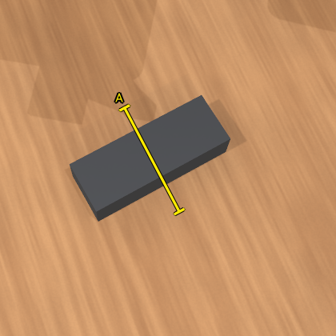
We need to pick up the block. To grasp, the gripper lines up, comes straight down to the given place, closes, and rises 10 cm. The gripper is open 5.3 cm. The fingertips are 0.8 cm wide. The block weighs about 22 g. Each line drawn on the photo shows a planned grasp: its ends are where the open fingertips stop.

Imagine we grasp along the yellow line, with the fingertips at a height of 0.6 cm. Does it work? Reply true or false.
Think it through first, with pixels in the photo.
Open fingertips: [124, 107] and [179, 211]
Way in: clear.
The fingers overlap it by 1.0 cm from their tips.
Width at the pads: 2.3 cm
Once gripped, the pads press on it head-on.
Weight: about 22 g
Center of mass: [150, 157], 0.1 cm horizontally from the middle of where it's gripped
The pads can hold that.
Answer: true
